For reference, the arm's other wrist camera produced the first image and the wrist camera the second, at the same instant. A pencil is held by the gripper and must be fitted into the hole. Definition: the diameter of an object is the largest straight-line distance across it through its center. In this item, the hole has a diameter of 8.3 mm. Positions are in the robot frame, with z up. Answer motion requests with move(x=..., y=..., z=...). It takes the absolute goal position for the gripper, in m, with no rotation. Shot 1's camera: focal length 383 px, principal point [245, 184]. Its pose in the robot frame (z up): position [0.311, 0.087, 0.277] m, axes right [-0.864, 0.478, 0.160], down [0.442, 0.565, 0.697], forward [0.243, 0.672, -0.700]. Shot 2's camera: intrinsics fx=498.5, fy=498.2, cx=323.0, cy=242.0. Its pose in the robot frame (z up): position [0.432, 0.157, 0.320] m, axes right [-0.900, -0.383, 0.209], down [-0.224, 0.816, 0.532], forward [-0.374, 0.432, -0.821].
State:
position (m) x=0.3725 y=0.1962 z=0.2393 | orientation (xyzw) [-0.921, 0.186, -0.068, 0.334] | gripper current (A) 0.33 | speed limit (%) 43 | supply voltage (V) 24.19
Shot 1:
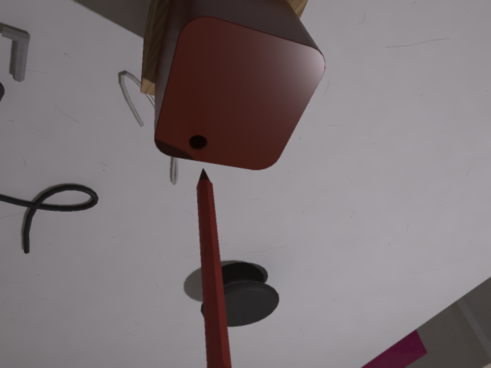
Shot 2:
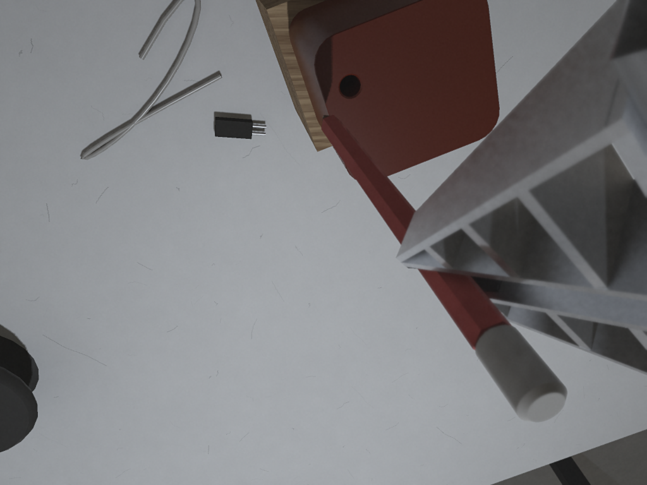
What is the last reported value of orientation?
[-0.921, 0.186, -0.068, 0.334]
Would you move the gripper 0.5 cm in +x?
move(x=0.3775, y=0.1962, z=0.2393)
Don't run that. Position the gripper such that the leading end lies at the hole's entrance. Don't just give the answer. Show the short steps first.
Now at x=0.3725 y=0.1962 z=0.2393
Move by x=-0.0060 y=-0.0135 z=-0.0023
x: 0.3725 - 0.0060 = 0.3665
y: 0.1962 - 0.0135 = 0.1827
z: 0.2393 - 0.0023 = 0.2370
Answer: move(x=0.3665, y=0.1827, z=0.2370)
